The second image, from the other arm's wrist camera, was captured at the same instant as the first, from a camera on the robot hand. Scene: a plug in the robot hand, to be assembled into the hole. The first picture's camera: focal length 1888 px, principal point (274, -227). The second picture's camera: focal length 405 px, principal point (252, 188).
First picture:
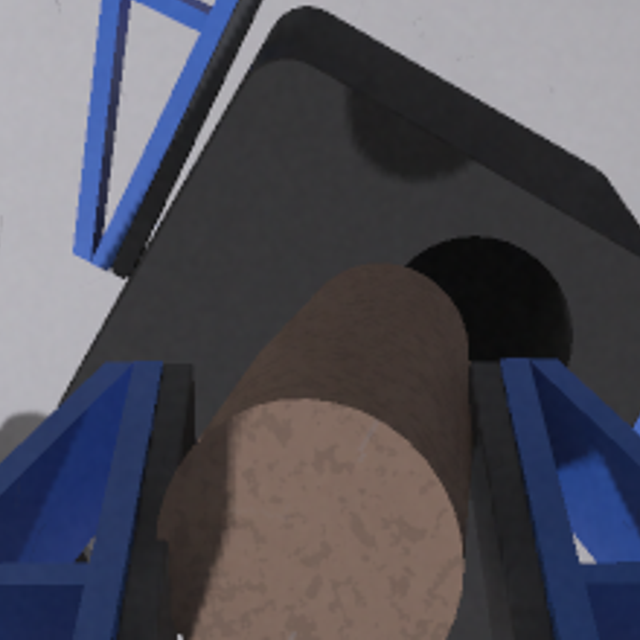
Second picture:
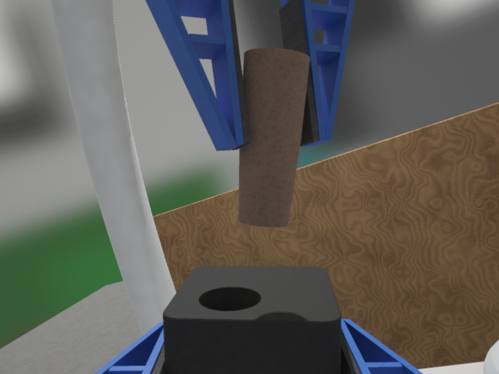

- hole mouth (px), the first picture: (475, 333)
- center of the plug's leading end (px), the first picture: (382, 349)
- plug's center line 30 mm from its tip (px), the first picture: (323, 513)
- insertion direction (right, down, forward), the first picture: [0.05, 0.03, 1.00]
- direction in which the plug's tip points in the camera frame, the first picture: [0.15, 0.04, 0.99]
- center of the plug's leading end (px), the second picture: (263, 222)
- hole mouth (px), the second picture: (230, 298)
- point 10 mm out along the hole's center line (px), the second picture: (229, 254)
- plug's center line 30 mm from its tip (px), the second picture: (274, 83)
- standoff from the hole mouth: 17 mm
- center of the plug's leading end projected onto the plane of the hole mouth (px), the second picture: (263, 297)
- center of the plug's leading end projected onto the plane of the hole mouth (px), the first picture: (381, 285)
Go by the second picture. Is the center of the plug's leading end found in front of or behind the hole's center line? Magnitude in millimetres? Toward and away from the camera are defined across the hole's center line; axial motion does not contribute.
0 mm
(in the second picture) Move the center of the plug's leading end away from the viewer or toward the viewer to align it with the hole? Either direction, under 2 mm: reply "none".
none
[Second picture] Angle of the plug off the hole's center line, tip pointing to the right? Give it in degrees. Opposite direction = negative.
-5
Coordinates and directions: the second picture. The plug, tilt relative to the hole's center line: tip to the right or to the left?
left
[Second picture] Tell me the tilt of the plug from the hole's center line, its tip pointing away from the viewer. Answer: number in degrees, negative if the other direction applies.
-2
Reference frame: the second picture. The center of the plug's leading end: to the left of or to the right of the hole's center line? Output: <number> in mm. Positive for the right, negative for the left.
8
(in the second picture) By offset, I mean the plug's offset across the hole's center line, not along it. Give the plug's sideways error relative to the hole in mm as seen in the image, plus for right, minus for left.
+8 mm
